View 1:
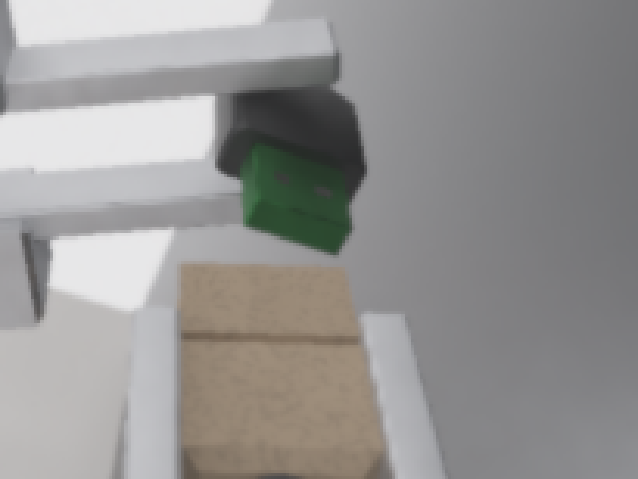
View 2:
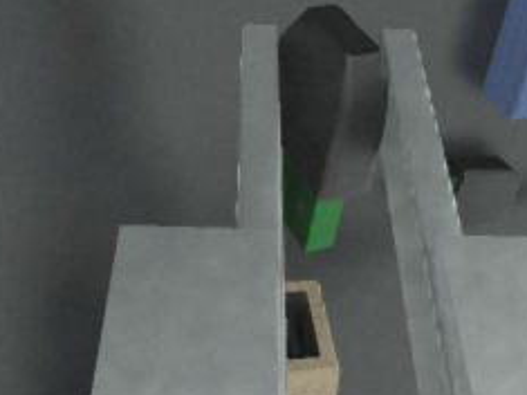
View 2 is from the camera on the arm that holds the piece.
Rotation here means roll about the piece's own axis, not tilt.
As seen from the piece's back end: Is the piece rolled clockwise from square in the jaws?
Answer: No

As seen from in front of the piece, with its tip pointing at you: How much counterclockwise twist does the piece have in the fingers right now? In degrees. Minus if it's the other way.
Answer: -27

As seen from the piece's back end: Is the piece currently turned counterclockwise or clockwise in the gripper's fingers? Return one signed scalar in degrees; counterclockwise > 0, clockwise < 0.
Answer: 27

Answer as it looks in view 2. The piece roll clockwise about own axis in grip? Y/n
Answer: No
